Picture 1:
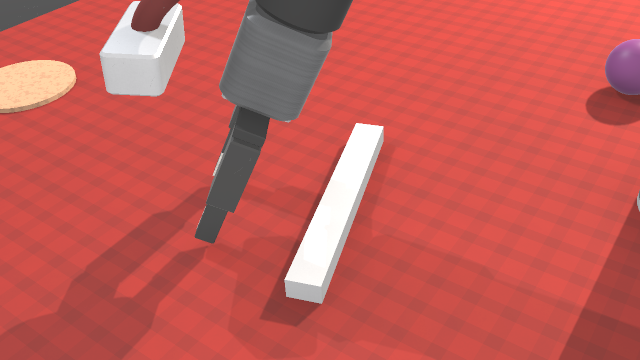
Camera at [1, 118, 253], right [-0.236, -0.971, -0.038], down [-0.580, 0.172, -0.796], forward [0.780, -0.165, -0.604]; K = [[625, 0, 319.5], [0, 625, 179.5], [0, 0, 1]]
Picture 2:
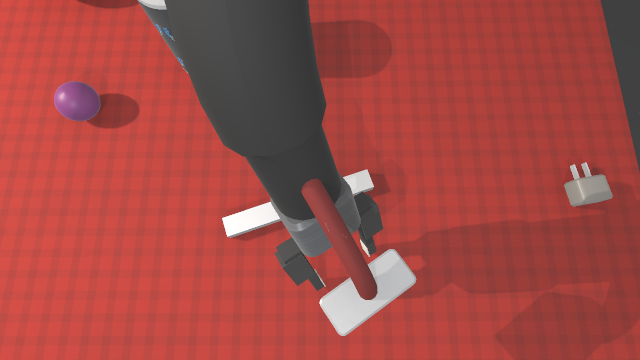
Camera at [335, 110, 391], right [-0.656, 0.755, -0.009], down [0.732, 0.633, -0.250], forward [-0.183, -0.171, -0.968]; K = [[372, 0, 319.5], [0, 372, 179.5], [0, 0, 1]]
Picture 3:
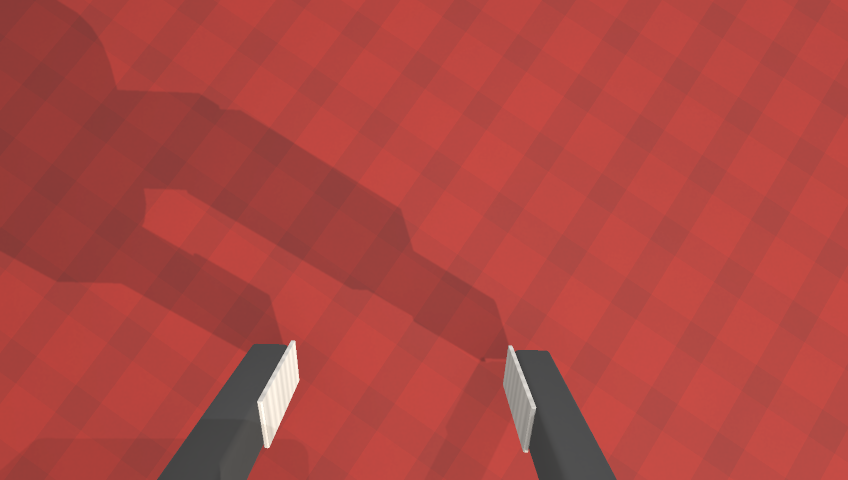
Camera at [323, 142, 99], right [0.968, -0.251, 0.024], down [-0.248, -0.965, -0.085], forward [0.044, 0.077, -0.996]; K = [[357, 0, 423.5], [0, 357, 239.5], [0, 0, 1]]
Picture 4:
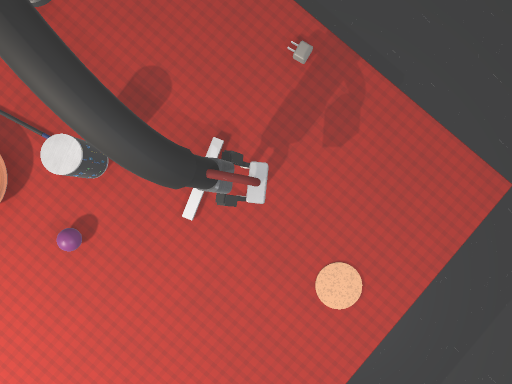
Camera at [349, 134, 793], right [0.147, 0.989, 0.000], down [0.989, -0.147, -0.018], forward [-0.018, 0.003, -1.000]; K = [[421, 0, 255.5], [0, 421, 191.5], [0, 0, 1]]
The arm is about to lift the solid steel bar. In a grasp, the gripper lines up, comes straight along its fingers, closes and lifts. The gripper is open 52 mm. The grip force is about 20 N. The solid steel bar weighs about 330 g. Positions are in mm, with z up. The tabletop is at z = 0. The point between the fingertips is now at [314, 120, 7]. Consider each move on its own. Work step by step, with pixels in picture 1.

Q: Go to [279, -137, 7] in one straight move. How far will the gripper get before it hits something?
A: Path of the gripper's tip: [214, 203] to [613, 166]
Height above the table: 7 mm to 7 mm
After 54 mm, a finger hits the solid steel bar at [310, 224].
Answer: About 54 mm

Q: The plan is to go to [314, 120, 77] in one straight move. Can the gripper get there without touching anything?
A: Path of the gripper's tip: [214, 203] to [196, 106]
Height above the table: 7 mm to 77 mm
Nothing is in the way.
Answer: Yes.

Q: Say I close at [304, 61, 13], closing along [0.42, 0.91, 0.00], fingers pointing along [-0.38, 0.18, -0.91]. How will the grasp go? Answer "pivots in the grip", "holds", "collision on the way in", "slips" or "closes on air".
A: Open fingertips: [269, 185] and [350, 192]
Their height above the table: 13 mm
Way in: a finger hits the solid steel bar at [352, 186].
Answer: collision on the way in

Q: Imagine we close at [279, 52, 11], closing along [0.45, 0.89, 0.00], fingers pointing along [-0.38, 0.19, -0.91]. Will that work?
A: Open fingertips: [291, 209] and [376, 220]
Their height above the table: 11 mm
Way in: clear.
The fingers overlap it by 6 mm from their tips.
Width at the pads: 20 mm
Once gripped, the pads press on it about 5° from head-on.
Weight: about 330 g
Center of mass: [341, 199]
The pads can hold that.
Answer: Yes

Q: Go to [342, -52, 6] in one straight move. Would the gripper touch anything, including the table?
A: Path of the gripper's tip: [214, 203] to [453, 137]
Height above the table: 7 mm to 6 mm
After 64 mm, a finger hits the solid steel bar at [319, 203].
Answer: Yes.
